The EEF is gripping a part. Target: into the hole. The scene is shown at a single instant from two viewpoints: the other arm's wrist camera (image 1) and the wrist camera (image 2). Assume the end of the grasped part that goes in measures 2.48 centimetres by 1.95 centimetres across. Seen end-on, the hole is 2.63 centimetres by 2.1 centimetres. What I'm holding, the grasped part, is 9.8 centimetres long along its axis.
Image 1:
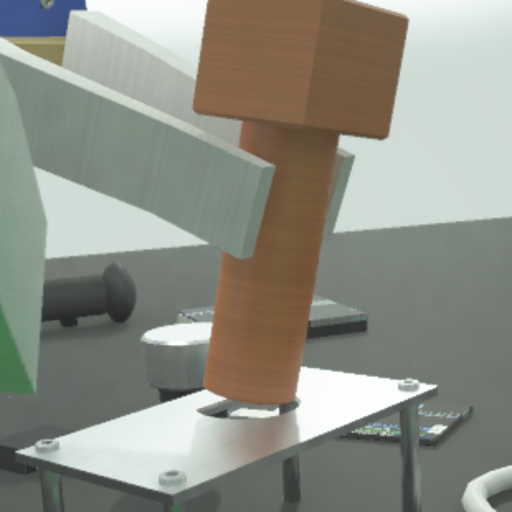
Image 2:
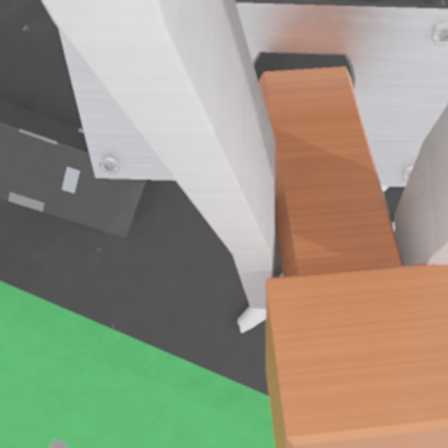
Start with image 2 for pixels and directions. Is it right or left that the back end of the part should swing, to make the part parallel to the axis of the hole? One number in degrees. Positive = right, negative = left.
-8
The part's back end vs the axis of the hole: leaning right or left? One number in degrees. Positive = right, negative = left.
+8
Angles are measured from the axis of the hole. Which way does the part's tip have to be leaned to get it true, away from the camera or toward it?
Away
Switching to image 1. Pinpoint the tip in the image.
(248, 391)
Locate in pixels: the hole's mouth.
(248, 404)
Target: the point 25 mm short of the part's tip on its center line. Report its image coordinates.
(263, 297)
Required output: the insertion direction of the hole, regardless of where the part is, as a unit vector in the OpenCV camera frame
[0.07, 0.97, 0.22]
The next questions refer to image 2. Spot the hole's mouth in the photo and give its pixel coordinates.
(301, 84)
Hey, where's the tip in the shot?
(303, 91)
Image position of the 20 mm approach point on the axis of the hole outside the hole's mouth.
(302, 127)
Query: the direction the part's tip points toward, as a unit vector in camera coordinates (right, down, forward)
[-0.12, -0.83, 0.54]
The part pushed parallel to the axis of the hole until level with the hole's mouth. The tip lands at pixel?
(303, 84)
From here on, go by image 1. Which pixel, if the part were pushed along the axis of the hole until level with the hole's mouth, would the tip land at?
(249, 403)
